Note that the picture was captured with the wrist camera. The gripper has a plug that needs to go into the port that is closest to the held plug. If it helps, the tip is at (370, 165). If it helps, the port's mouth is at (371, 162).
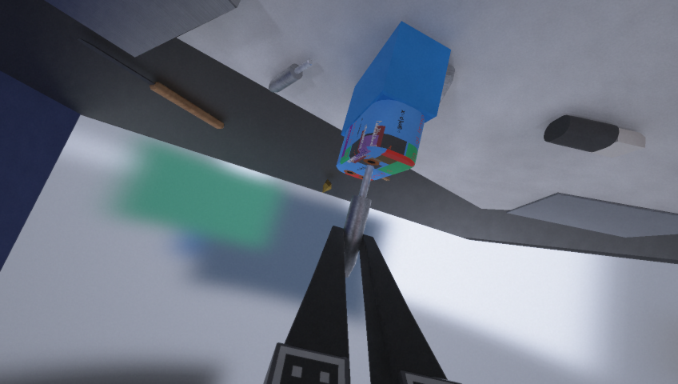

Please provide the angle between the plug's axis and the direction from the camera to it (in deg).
74
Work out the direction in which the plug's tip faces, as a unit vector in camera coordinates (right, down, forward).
[0.26, -0.95, 0.14]
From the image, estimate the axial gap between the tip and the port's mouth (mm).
2
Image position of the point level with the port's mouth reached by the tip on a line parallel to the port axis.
(371, 161)
